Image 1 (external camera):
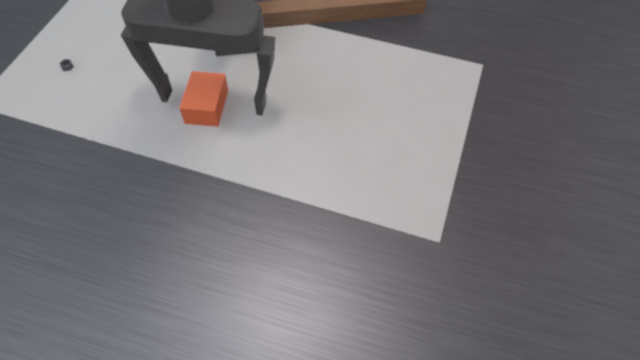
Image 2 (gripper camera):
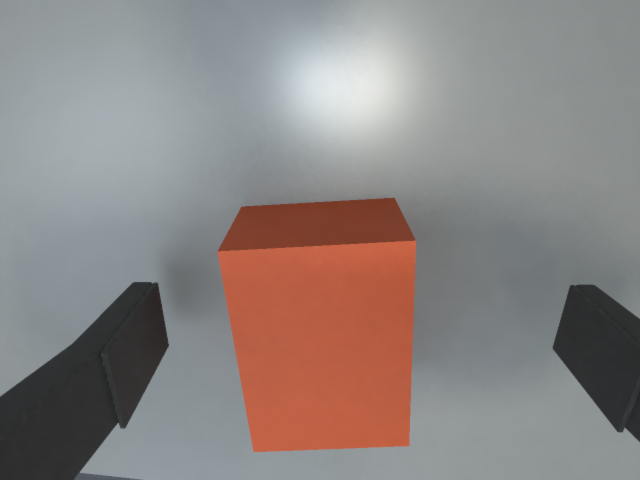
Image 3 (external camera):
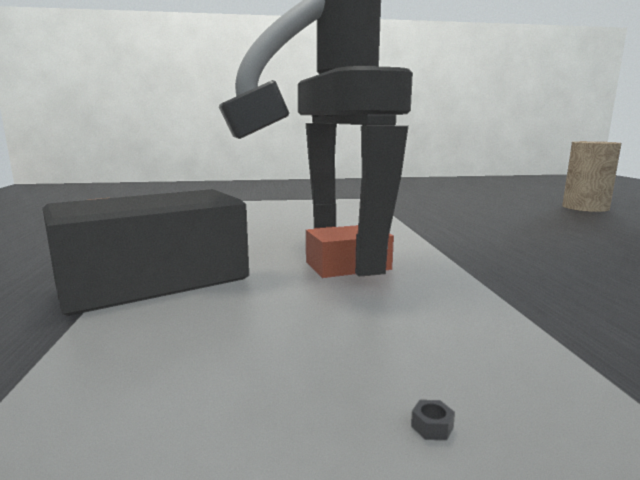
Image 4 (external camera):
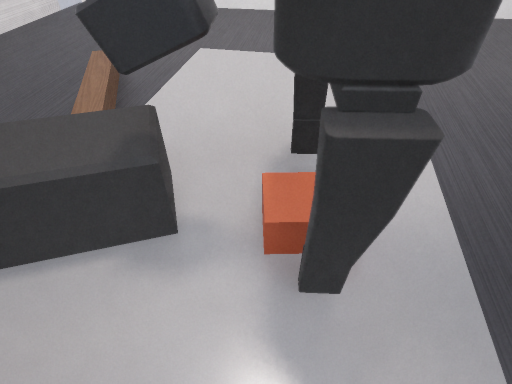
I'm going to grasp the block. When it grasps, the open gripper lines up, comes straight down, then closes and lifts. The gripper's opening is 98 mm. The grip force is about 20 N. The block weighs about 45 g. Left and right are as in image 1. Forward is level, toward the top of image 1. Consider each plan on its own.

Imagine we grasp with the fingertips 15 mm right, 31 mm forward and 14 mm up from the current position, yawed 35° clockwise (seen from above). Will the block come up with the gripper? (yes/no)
no

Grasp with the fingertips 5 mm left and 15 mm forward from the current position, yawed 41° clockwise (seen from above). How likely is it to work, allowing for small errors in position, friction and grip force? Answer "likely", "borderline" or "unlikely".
borderline

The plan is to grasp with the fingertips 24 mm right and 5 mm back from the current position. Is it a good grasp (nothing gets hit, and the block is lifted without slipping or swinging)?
No
